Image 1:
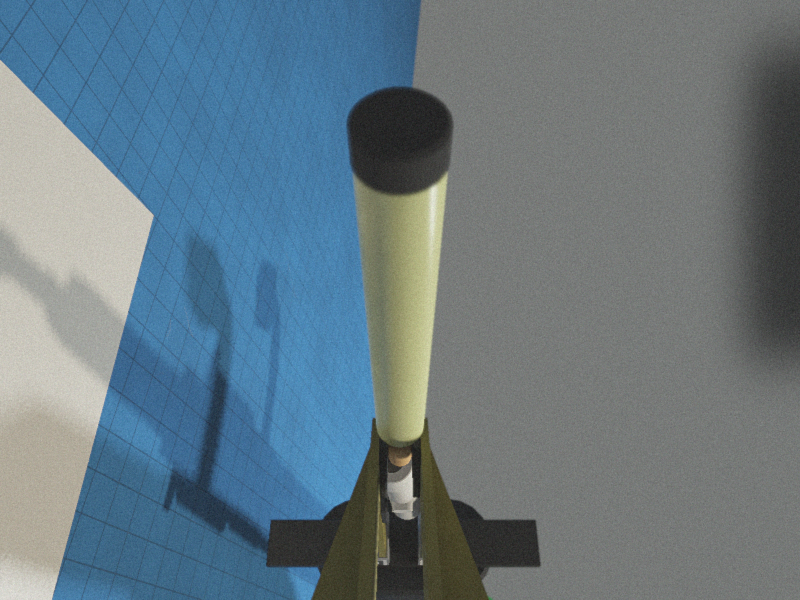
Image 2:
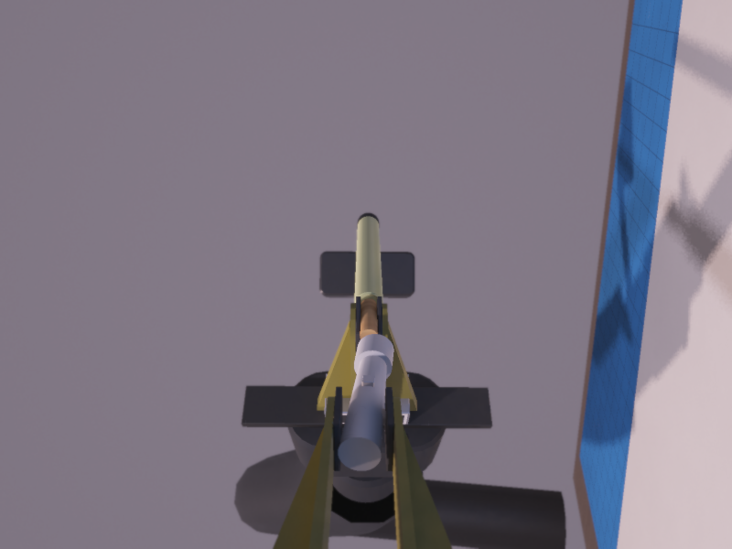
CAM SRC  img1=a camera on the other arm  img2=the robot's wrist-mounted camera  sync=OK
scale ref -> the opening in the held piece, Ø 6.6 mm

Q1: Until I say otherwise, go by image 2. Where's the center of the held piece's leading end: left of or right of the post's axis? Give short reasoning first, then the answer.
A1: Leading end at x=375, y=349, post at x=368, y=336
Gap along the axis ≈ 9.7 mm
Pushed straight on, it lands at x=375, y=334
Its miss has a component of 6.4 px right
Scale that way ≈ 2.8 px/mm
Offset = 6.4 / 2.8 = 2.3 mm
Answer: Right

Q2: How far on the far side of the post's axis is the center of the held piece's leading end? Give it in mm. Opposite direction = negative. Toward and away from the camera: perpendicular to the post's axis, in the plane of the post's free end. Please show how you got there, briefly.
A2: Leading end at x=375, y=349, post at x=368, y=336
Gap along the axis ≈ 9.7 mm
Pushed straight on, it lands at x=375, y=334
Its miss has a component of 2.3 px towards the camera
Scale that way ≈ 2.41 px/mm
Offset = 2.3 / 2.41 = 1.0 mm
Answer: -1.0

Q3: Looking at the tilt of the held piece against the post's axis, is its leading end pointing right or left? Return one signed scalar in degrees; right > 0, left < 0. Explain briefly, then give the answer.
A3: Leading end at x=375, y=349
50 mm back along its center line: x=359, y=451
If it were straight, that would be at x=378, y=452
The difference has a component of 18.5 px left
At about 3.82 px/mm, that's 18.5 / 3.82 = 4.8 mm
Its back end leans asin(4.8 / 50) = 6° that way, so its leading end points right
Answer: 6

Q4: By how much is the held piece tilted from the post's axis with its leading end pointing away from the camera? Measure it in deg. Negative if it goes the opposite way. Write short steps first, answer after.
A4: Leading end at x=375, y=349
50 mm back along its center line: x=359, y=451
If it were straight, that would be at x=378, y=452
The difference has a component of 0.8 px towards the camera
At about 2.96 px/mm, that's 0.8 / 2.96 = 0.3 mm
Its back end leans asin(0.3 / 50) = 0° that way
Answer: 0
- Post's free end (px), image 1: x=400, y=455
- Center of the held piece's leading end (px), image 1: x=392, y=461
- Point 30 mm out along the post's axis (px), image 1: x=400, y=483
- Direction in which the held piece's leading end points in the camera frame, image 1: [-0.10, -0.52, -0.85]
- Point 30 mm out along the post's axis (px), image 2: x=369, y=387
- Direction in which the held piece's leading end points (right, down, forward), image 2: [0.10, -0.42, 0.90]
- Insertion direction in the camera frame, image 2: [0.00, -0.42, 0.91]
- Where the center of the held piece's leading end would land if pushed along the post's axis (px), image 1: x=391, y=451
